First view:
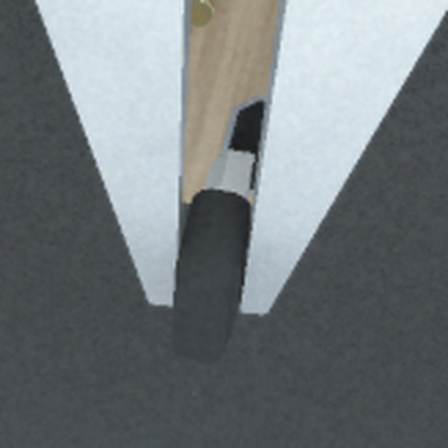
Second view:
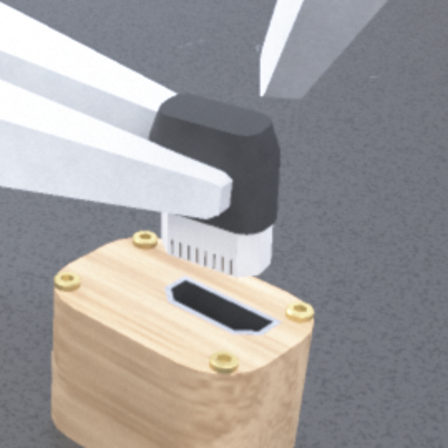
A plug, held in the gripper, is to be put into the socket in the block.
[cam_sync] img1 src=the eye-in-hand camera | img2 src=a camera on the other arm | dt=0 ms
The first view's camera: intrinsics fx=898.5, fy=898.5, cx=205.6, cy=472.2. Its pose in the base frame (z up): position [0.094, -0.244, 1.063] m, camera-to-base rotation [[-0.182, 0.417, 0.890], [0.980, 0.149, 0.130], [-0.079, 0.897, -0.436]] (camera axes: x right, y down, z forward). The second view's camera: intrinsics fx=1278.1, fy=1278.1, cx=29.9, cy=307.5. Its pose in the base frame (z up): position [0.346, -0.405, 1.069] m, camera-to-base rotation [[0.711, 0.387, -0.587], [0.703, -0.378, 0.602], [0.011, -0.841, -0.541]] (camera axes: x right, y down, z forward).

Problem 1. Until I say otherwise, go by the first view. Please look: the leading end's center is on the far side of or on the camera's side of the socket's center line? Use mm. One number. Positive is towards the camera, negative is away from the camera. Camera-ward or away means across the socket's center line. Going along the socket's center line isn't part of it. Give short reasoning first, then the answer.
The first view: leading end at (229, 194), socket at (250, 146)
The second view: leading end at (211, 257), socket at (216, 307)
Let g be the gap along the axis, d the offset away from the first view's camera, and s the offset to the right in the first view
s ≈ -3.3 mm
In the first view it looks 8.7 mm out along the axis: 0.7 g + 0.72 d + 0.01 s = 8.7
In the second view it looks 9.7 mm out along the axis: 0.85 g - 0.23 d + 0.48 s = 9.7
Solving: g = 13.1 mm, d = -0.6 mm
So: +0.6
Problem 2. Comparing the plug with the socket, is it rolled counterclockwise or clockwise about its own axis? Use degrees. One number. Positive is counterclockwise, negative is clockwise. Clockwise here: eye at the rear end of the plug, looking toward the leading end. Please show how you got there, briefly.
Across its leading end, its midline runs from (209, 190) to (248, 197)
Matched to the socket, that would run from (209, 188) to (248, 199)
So it's rolled about 8° counterclockwise
So: +8
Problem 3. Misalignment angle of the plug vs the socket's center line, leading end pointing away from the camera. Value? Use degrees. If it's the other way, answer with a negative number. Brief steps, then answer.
Leading end at (229, 194)
30 mm back along its center line: (200, 321)
If it were straight, that would be at (217, 326)
The difference has a component of 2.5 px towards the camera
At about 3.39 px/mm, that's 2.5 / 3.39 = 0.7 mm
Its rear end leans asin(0.7 / 30) = 1° that way, so its leading end points away from the camera
So: +1
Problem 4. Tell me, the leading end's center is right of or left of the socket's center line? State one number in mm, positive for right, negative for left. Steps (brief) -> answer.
Leading end at (229, 194), socket at (250, 146)
Gap along the axis ≈ 13.2 mm
Pushed straight in, it lands at (233, 142)
Its miss has a component of 17.0 px left
Scale that way ≈ 5.14 px/mm
Offset = 17.0 / 5.14 = 3.3 mm
So: -3.3
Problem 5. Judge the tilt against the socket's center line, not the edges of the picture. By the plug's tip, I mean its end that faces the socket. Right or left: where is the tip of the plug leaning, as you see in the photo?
right
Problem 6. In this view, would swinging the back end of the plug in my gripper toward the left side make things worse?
Yes
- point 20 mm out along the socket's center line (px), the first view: (244, 225)
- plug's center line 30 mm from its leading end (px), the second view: (214, 120)
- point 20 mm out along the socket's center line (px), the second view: (225, 221)
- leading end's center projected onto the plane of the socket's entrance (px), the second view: (205, 314)
